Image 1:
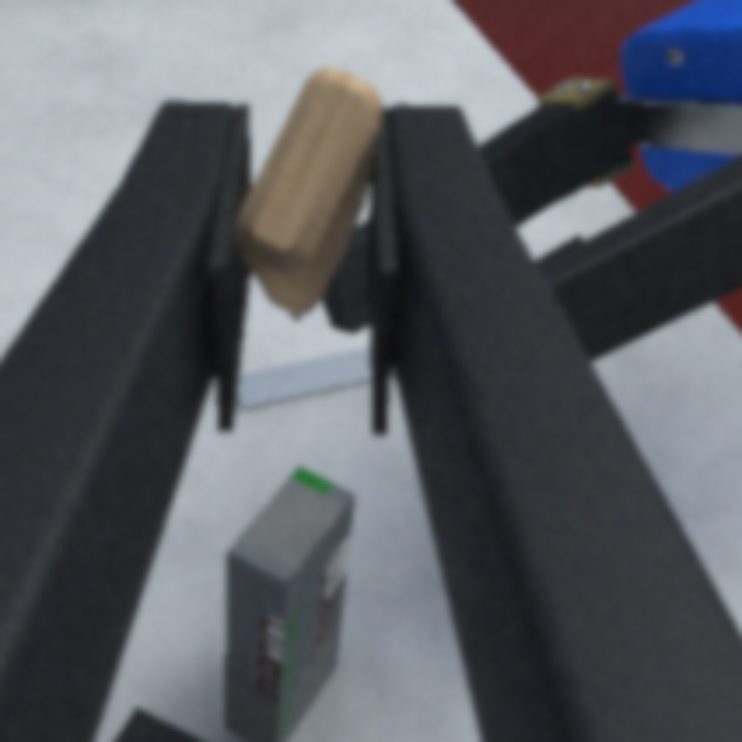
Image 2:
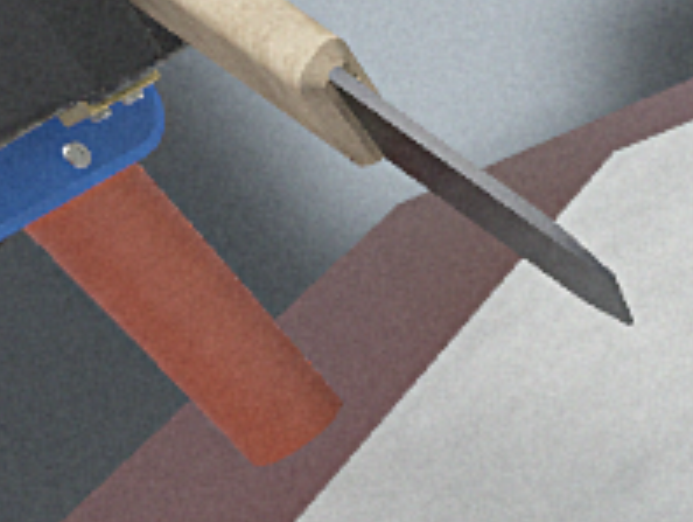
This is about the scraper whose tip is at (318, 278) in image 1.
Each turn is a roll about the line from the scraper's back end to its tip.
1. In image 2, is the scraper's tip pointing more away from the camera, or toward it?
toward

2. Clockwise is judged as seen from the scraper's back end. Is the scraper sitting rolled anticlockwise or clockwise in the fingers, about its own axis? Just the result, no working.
clockwise

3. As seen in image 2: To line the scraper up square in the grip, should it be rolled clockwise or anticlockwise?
clockwise

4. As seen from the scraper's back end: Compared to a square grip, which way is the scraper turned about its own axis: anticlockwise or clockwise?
clockwise

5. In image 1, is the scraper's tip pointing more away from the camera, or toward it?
away

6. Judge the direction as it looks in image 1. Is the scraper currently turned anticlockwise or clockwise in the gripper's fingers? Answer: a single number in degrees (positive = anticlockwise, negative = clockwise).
-24.4
